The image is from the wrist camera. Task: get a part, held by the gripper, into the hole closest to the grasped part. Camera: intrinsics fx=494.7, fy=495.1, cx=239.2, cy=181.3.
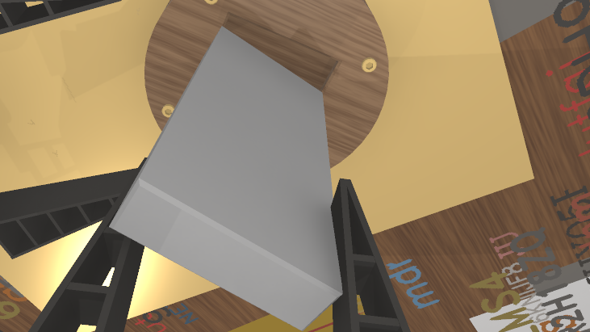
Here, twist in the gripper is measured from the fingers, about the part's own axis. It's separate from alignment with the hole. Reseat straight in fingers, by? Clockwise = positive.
-27°
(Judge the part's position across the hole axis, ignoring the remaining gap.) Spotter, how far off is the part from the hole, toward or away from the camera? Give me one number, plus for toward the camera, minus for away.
-3.2 mm
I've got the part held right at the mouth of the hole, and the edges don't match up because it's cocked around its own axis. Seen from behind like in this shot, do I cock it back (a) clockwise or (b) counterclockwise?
b
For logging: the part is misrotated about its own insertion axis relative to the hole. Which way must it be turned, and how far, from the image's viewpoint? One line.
counterclockwise 9 degrees
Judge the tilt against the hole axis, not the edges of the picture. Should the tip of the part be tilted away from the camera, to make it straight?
No
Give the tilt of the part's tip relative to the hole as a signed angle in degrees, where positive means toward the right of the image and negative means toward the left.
+3°
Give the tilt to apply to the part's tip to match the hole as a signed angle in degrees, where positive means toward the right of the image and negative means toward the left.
-3°
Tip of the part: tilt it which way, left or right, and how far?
3° to the left
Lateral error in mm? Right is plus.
-5.4 mm
